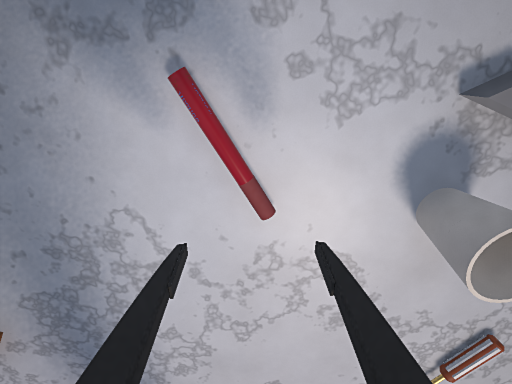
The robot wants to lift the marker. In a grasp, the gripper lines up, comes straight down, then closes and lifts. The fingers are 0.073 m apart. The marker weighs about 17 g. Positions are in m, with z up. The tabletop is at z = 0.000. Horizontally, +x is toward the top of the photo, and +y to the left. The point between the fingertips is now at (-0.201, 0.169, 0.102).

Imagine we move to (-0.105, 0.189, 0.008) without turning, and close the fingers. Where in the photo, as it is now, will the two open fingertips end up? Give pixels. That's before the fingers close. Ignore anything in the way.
(172, 66) and (271, 65)

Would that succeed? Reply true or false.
false

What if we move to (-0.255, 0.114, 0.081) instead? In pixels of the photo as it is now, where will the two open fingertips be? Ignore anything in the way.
(277, 292) and (377, 290)

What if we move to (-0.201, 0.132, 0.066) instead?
(251, 217) and (355, 215)

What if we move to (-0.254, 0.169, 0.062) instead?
(204, 275) and (298, 273)
